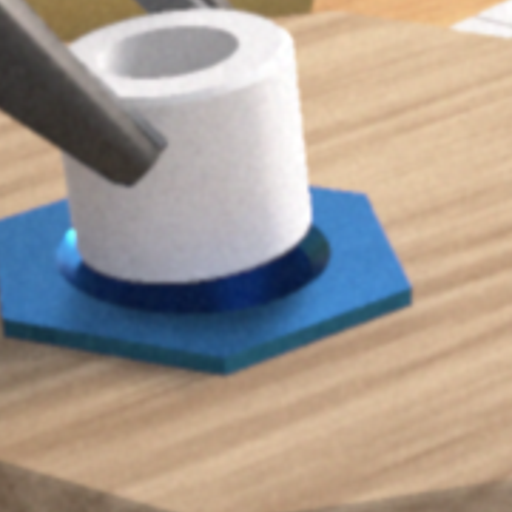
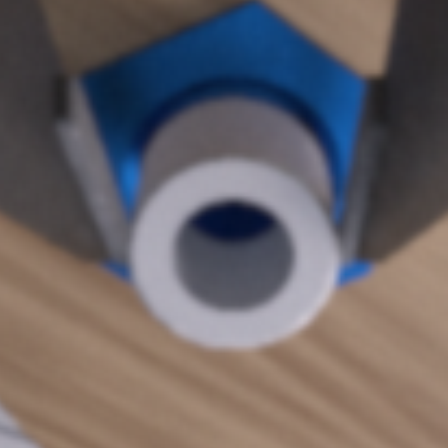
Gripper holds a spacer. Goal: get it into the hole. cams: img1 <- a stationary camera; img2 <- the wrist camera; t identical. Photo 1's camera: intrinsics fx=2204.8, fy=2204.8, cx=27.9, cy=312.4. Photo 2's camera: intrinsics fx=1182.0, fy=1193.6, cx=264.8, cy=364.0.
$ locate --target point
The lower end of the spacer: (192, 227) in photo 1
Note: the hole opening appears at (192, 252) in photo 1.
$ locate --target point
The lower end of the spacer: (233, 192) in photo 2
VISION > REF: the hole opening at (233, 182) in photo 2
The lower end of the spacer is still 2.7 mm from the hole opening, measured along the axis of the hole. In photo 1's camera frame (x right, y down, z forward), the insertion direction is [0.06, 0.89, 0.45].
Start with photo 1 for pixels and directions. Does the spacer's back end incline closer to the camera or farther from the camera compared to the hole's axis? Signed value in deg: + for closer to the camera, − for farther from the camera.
0.8
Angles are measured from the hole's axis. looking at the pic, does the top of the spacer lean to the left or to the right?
left
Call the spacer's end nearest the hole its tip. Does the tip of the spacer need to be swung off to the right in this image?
No.
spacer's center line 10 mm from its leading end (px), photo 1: (179, 132)
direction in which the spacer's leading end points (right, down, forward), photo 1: [0.15, 0.88, 0.45]
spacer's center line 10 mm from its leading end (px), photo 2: (233, 226)
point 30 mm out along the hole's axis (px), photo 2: (245, 317)
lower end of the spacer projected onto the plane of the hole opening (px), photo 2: (232, 182)
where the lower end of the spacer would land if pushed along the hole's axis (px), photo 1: (192, 253)
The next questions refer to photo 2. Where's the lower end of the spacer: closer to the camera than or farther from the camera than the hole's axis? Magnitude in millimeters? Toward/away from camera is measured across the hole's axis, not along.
0 mm
